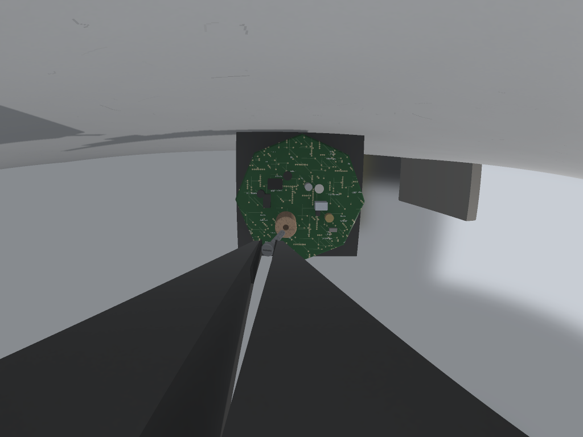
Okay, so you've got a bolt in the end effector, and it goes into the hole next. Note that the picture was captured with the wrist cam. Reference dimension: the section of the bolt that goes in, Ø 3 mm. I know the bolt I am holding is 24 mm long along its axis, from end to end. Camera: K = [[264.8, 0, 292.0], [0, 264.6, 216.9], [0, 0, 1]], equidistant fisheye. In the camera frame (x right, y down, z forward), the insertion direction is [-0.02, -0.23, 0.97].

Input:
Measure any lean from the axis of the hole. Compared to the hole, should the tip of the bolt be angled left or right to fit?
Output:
Left.
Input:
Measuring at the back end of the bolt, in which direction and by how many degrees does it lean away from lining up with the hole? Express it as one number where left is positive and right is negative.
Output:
+14°
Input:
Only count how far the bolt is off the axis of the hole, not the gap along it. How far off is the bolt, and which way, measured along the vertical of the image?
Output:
2.9 mm toward the top
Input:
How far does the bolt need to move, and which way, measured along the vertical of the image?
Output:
2.9 mm toward the bottom
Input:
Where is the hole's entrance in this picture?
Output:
[285, 227]
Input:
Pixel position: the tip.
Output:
[282, 232]
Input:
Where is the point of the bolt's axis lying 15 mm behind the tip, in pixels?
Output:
[273, 242]
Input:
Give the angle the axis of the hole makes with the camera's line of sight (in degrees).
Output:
15°
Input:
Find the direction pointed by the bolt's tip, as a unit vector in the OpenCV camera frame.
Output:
[0.22, -0.25, 0.94]
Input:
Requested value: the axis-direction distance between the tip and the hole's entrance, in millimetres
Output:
20.2 mm
